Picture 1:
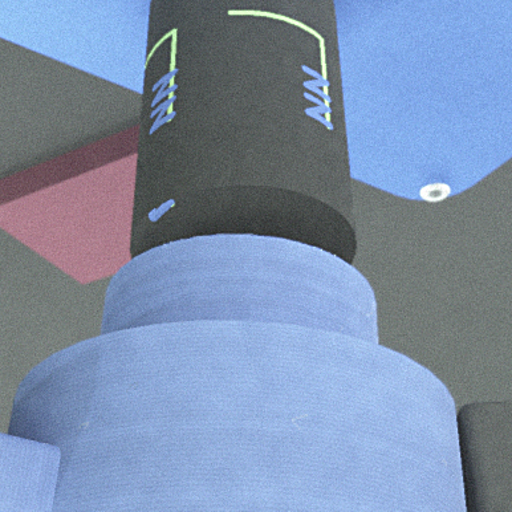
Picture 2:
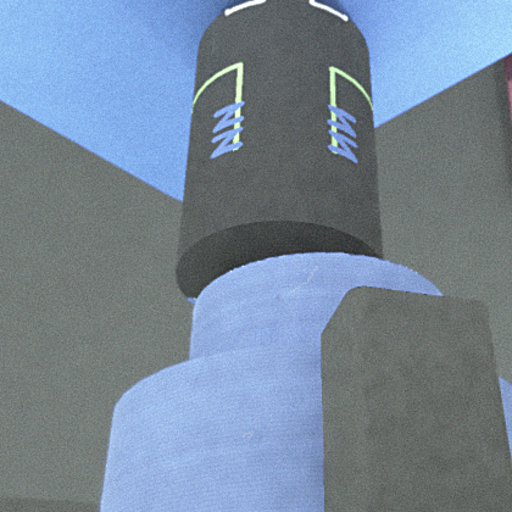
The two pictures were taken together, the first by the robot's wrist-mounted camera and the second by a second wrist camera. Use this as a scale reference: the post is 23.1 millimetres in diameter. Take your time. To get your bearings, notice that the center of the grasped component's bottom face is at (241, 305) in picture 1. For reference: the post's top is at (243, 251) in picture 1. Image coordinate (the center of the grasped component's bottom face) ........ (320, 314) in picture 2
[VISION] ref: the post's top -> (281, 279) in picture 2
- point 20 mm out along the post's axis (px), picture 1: (244, 444)
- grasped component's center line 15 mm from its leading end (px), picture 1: (235, 448)
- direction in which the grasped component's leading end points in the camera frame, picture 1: [0.01, -0.77, 0.63]
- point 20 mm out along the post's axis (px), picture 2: (278, 457)
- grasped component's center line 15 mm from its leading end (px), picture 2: (321, 449)
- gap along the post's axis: 3.6 mm
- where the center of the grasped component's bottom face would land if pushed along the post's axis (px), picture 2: (320, 285)
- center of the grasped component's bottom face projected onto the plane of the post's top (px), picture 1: (241, 275)
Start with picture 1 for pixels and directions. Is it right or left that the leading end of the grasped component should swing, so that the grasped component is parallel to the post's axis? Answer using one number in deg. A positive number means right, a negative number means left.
-2.2
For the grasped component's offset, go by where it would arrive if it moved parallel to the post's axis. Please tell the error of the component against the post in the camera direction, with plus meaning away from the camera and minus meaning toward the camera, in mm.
+4.6 mm
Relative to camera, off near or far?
Far
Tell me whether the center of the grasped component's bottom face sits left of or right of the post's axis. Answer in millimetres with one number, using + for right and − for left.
-0.3
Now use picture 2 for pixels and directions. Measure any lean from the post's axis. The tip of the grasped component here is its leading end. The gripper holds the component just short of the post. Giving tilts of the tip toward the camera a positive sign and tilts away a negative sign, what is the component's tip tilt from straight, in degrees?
+2.2°
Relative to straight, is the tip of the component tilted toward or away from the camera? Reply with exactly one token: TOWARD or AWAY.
TOWARD
